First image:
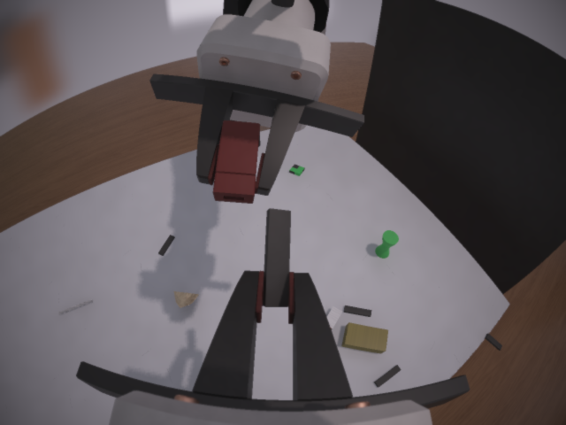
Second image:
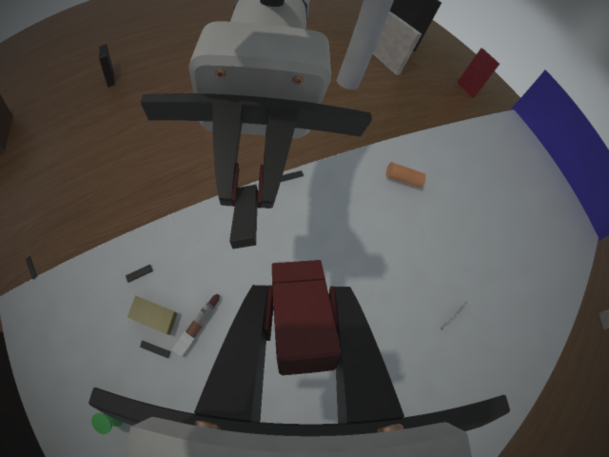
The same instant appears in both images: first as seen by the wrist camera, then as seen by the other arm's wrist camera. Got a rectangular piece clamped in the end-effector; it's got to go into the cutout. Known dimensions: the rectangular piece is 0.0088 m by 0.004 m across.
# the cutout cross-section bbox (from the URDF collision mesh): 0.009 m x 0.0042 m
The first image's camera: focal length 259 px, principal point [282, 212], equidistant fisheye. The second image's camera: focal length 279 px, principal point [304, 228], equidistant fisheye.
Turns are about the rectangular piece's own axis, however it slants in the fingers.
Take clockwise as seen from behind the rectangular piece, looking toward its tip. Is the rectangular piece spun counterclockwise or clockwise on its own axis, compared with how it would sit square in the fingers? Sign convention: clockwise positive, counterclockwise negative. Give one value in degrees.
16
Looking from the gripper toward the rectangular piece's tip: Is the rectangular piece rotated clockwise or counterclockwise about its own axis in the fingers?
Clockwise
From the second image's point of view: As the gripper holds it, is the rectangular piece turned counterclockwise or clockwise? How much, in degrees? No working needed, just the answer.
Counterclockwise, 16°
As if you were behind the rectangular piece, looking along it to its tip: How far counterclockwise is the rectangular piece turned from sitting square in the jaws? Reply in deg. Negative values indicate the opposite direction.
-16
